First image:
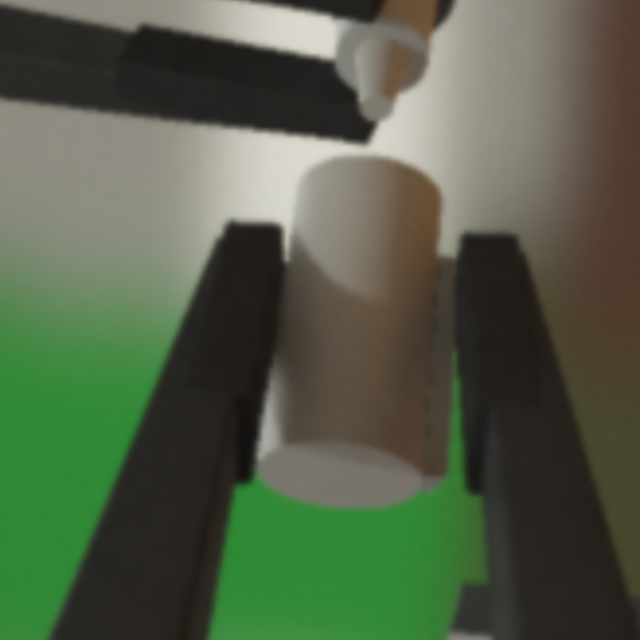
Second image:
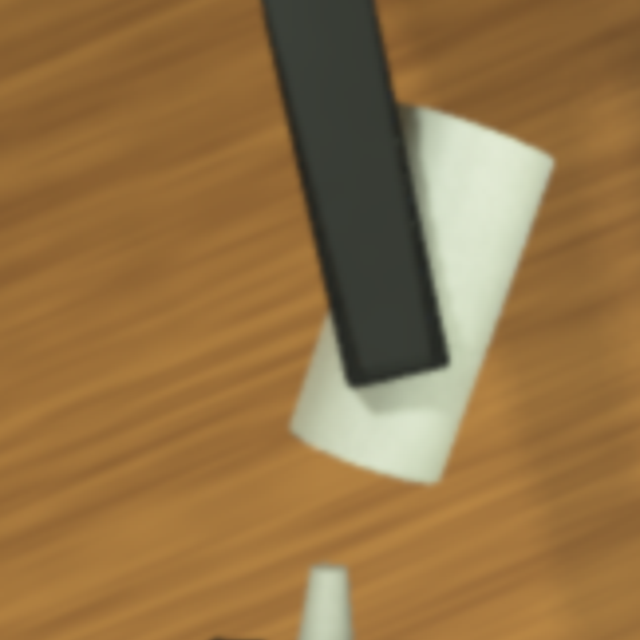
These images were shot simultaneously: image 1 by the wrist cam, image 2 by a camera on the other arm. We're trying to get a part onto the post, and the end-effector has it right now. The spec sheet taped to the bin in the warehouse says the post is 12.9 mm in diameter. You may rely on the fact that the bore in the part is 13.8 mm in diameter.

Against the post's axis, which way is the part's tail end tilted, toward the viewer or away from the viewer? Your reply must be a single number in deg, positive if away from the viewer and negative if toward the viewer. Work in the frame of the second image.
-1
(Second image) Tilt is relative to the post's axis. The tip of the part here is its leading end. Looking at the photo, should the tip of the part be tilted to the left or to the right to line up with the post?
To the right.
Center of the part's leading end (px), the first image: (369, 194)
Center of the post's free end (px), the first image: (377, 108)
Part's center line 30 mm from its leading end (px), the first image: (342, 441)
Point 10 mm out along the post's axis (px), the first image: (372, 162)
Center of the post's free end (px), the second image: (329, 567)
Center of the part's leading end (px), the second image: (364, 455)
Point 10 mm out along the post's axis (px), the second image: (333, 473)
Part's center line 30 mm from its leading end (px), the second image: (462, 170)
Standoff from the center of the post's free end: 12 mm
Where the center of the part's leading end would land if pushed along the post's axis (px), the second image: (358, 568)
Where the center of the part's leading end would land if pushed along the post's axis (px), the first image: (375, 129)
